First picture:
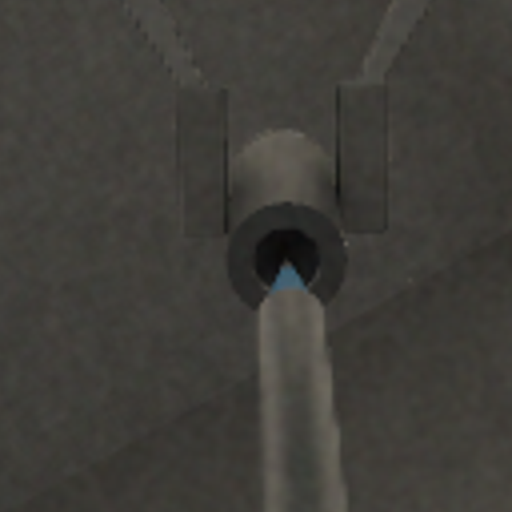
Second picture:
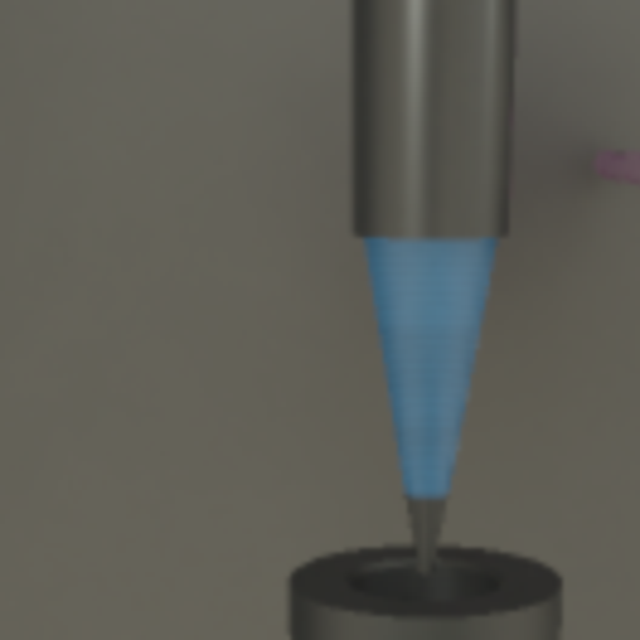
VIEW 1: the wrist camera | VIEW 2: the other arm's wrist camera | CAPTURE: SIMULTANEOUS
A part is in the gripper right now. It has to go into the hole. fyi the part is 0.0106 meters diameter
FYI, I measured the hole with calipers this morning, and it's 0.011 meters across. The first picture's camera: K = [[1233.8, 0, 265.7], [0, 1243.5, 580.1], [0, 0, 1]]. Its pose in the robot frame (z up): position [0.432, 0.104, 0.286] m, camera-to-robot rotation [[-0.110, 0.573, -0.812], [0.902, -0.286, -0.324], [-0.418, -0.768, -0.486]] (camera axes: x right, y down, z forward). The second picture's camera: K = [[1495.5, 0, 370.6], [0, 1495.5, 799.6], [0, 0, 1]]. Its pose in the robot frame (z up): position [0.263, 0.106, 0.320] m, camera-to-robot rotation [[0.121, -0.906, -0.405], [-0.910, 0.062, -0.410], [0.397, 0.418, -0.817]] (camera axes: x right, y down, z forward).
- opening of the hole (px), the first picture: (286,262)
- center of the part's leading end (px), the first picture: (286,263)
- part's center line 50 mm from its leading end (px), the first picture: (296,403)
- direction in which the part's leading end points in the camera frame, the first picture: [-0.01, -0.58, 0.81]
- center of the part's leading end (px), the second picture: (425,571)
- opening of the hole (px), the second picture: (425,578)
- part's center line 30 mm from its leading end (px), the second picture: (432,124)
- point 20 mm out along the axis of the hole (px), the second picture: (429,293)
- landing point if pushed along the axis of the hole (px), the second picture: (425,578)
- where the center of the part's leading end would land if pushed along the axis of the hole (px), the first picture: (286,262)
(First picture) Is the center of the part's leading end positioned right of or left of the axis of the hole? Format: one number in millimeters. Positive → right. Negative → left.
0.0
